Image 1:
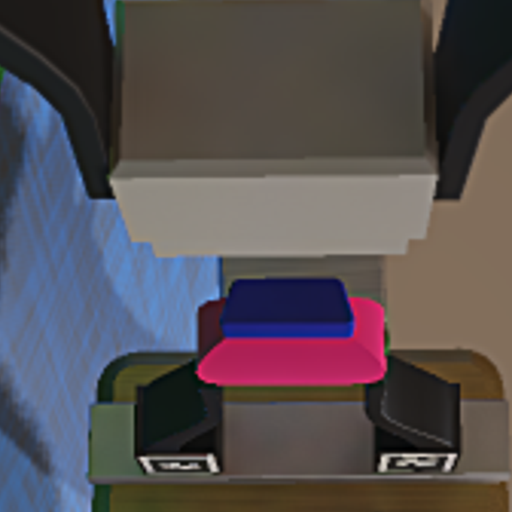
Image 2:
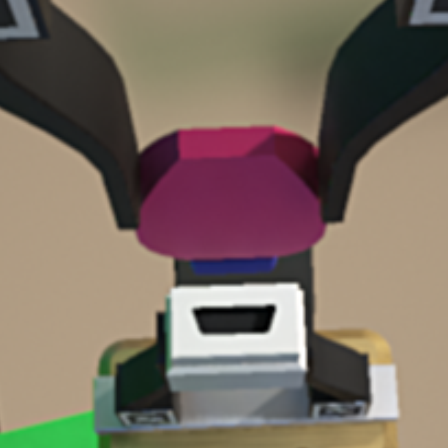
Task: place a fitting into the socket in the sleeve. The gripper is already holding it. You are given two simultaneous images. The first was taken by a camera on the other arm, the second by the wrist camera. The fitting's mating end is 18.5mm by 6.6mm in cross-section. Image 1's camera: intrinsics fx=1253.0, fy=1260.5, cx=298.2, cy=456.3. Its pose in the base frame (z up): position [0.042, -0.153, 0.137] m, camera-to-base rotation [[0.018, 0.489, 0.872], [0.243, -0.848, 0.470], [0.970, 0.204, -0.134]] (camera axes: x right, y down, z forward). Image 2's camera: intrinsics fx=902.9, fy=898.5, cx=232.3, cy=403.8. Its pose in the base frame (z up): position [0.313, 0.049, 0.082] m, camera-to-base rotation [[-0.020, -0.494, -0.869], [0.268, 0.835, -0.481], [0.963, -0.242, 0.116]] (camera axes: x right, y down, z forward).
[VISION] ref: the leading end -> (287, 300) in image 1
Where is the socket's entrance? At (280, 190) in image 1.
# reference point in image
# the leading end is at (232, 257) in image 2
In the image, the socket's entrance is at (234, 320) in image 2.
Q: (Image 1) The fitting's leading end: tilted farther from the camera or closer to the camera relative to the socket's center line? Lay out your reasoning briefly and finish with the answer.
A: Leading end at (287, 300)
50 mm back along its center line: (292, 368)
If it were straight, that would be at (294, 404)
The difference has a component of 35.8 px farther from the camera
At about 5.54 px/mm, that's 35.8 / 5.54 = 6.5 mm
Its tail end leans asin(6.5 / 50) = 7° that way, so its leading end points closer to the camera
=> closer

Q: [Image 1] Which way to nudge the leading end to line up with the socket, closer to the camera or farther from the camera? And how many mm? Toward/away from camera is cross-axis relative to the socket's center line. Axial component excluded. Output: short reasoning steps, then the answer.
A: Leading end at (287, 300), socket at (280, 190)
Gap along the axis ≈ 27.4 mm
Pushed straight in, it lands at (280, 213)
Its miss has a component of 23.3 px closer to the camera
Scale that way ≈ 8.17 px/mm
Offset = 23.3 / 8.17 = 2.9 mm
=> farther, 2.9 mm
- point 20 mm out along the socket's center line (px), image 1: (285, 259)
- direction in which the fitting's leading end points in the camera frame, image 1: [-0.01, -0.11, -0.99]
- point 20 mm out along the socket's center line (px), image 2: (233, 286)
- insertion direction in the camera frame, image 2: [0.01, 0.24, 0.97]
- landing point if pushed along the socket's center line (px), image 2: (234, 307)

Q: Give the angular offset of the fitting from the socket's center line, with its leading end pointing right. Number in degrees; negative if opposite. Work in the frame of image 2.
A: 0
